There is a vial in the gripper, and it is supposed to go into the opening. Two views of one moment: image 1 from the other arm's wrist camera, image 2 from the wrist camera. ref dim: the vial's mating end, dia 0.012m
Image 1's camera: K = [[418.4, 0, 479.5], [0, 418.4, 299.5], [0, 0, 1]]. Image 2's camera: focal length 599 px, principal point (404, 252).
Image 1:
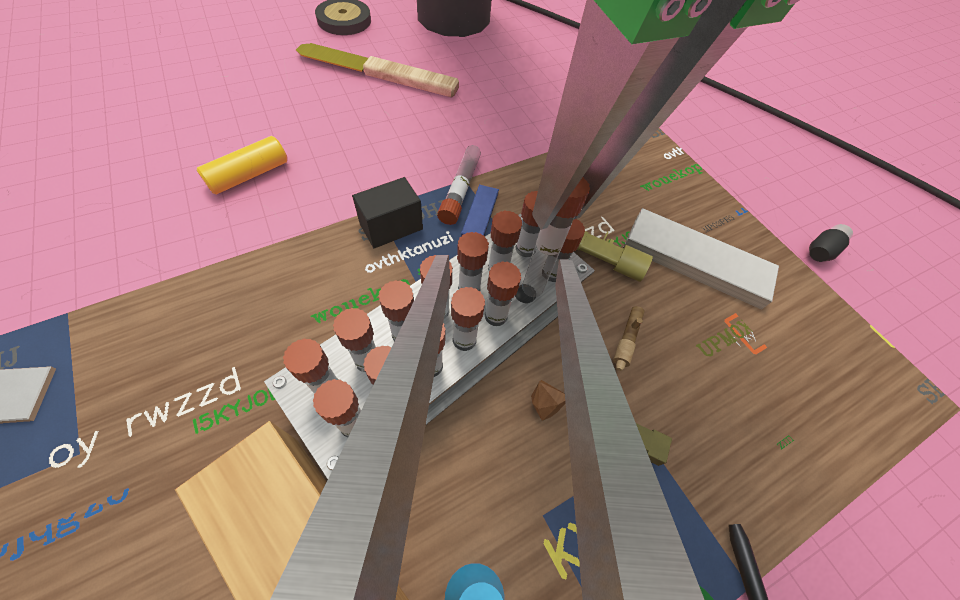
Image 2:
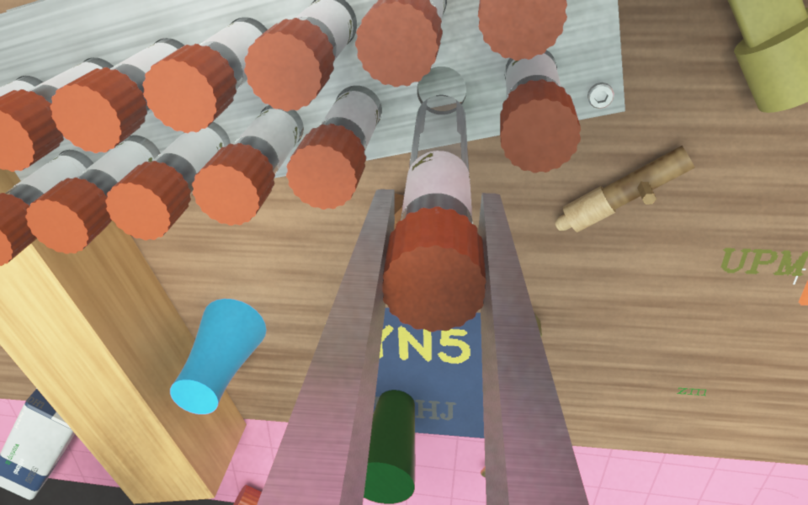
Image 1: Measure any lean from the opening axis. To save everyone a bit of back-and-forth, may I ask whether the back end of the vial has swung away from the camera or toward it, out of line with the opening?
Away
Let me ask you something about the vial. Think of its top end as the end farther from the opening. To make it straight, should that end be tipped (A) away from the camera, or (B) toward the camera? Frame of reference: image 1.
B
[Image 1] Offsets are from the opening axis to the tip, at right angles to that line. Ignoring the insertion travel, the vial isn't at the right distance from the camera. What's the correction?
Move it farther from the camera.
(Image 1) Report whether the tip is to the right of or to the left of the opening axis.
Right
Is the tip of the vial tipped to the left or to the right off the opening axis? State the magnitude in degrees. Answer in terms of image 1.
Left, 1°
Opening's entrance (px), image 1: (525, 293)
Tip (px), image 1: (532, 288)
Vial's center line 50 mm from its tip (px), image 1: (556, 223)
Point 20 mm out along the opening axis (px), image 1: (531, 273)
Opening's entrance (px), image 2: (441, 91)
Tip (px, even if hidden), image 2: (441, 117)
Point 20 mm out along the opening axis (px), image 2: (434, 120)
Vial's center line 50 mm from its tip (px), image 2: (436, 215)
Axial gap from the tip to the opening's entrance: 10 mm
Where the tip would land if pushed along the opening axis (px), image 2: (443, 104)
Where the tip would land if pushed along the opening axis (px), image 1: (529, 297)
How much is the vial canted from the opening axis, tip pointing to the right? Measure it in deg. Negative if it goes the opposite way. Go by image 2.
-3
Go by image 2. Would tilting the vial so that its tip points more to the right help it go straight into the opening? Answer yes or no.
yes
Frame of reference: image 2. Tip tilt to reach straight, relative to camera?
3° toward the camera.
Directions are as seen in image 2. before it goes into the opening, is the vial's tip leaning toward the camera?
no
